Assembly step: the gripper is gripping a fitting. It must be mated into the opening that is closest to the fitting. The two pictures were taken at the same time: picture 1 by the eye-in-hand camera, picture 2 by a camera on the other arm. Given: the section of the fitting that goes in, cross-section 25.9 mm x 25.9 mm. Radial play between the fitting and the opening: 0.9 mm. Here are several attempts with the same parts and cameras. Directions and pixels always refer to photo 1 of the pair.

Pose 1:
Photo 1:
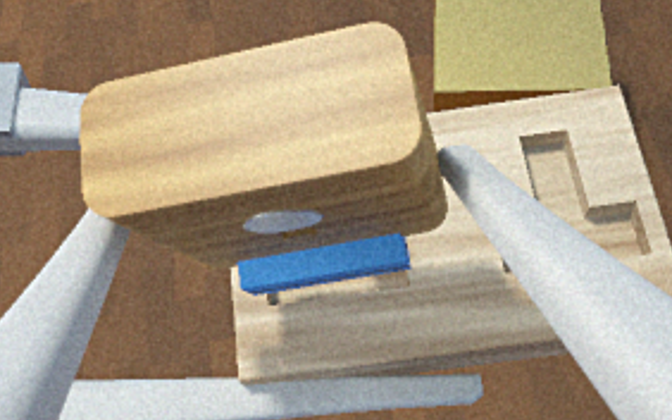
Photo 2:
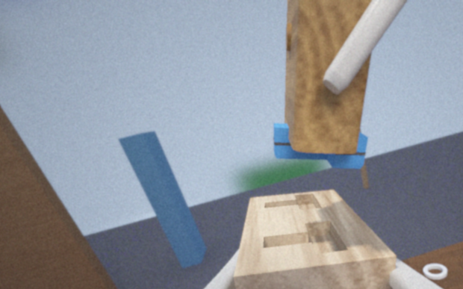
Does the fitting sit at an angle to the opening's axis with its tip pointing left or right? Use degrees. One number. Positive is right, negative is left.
9

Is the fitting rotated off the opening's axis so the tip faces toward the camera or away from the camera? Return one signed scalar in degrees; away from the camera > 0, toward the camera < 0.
5

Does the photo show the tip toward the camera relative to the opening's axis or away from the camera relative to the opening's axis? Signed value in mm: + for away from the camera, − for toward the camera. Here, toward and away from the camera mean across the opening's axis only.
-6
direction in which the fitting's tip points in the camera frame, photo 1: [0.25, 0.33, 0.91]

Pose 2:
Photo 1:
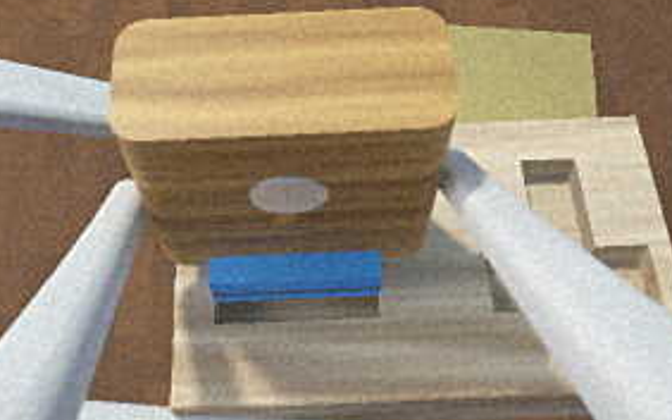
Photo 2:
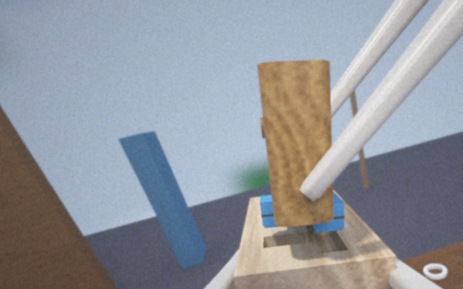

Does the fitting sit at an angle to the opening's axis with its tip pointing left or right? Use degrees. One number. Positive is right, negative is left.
0

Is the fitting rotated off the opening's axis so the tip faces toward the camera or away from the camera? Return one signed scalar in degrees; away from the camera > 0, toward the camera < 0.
0

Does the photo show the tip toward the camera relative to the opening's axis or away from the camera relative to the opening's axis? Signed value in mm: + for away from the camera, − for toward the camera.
0

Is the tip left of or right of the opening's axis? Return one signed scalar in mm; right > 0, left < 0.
0
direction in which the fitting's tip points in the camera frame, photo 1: [0.04, 0.52, 0.85]
